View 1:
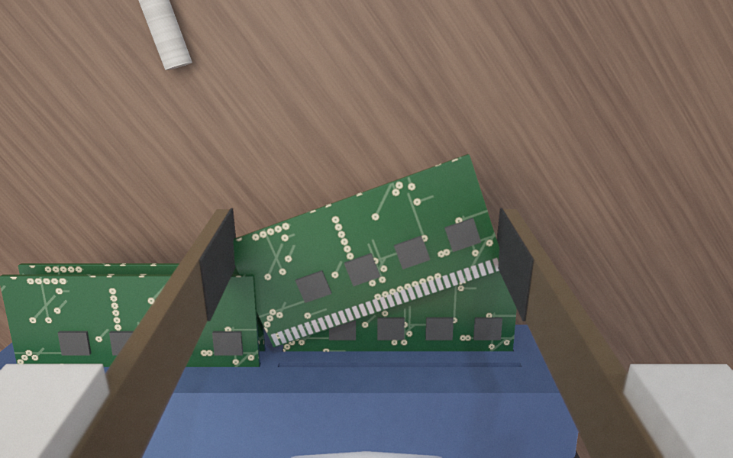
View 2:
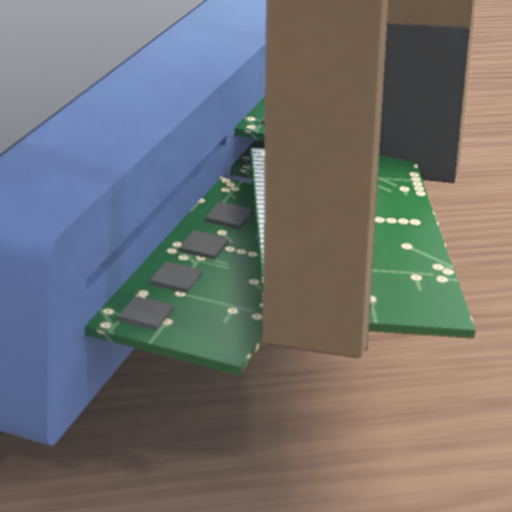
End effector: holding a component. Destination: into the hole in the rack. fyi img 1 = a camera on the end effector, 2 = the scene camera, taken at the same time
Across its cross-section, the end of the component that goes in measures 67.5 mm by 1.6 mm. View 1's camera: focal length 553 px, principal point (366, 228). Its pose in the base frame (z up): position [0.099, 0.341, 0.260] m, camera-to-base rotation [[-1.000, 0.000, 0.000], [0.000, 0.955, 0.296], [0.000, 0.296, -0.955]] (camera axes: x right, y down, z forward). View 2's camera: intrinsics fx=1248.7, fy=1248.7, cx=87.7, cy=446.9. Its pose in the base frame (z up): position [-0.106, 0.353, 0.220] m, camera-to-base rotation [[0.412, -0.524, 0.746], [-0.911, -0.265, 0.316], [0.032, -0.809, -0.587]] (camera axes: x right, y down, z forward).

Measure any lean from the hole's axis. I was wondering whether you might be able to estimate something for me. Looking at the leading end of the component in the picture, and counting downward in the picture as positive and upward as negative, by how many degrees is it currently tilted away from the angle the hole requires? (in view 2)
+8°
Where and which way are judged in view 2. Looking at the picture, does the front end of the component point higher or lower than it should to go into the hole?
lower
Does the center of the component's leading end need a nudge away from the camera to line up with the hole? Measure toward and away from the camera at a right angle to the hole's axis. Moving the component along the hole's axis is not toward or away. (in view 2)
No
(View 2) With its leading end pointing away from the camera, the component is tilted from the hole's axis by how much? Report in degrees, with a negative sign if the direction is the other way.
-19
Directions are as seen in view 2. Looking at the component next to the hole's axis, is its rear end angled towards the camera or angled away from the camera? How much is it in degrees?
19° away
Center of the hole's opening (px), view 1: (399, 364)
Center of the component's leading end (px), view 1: (387, 308)
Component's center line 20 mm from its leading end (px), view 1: (361, 243)
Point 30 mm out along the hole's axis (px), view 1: (401, 264)
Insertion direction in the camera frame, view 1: [0.00, 0.96, 0.30]
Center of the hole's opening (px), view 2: (163, 205)
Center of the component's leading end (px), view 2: (256, 225)
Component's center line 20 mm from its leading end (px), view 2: (368, 232)
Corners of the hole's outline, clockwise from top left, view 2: (225, 136), (224, 147), (87, 290), (87, 277)
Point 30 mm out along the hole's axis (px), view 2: (325, 240)
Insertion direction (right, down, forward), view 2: [-0.91, -0.27, 0.32]
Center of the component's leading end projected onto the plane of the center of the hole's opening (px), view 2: (170, 206)
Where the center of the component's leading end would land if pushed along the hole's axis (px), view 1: (386, 361)
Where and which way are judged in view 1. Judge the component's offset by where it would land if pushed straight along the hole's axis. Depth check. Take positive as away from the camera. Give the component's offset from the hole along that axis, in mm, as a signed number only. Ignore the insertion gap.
+1.6
